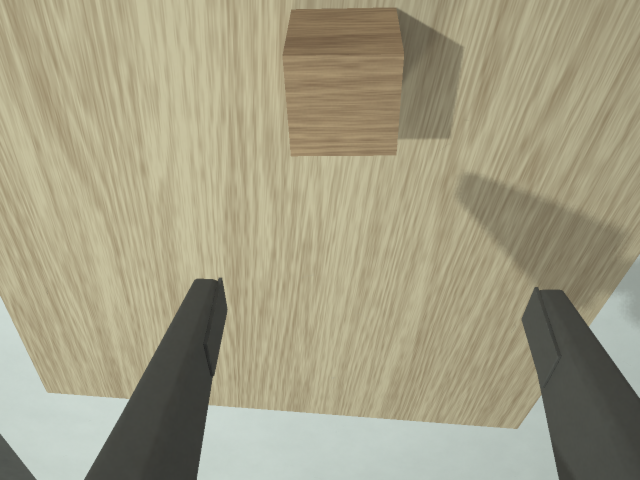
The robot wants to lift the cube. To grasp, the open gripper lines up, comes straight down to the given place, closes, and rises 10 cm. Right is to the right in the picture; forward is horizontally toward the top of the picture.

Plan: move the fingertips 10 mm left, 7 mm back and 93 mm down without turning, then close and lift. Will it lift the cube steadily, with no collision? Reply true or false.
true
